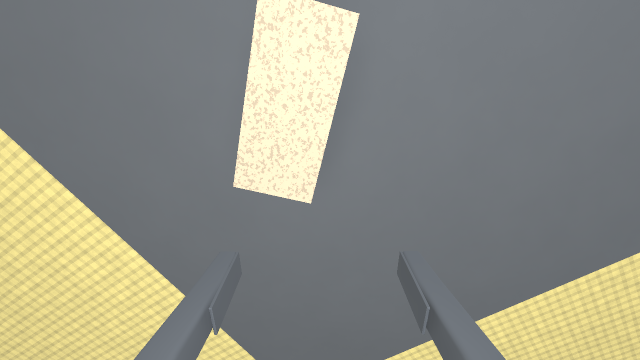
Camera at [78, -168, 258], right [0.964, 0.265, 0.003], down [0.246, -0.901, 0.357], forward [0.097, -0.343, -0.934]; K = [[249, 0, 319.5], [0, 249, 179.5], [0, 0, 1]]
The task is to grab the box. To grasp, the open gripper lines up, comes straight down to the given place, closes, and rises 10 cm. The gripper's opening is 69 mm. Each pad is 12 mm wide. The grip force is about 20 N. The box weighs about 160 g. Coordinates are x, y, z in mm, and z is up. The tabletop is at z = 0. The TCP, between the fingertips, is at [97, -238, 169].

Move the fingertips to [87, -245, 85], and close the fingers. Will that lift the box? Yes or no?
No

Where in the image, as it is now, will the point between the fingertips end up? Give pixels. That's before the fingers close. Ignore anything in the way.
[303, 192]

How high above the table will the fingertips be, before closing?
85 mm

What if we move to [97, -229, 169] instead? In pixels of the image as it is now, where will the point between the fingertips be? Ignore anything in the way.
[325, 245]

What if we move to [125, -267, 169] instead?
[358, 320]
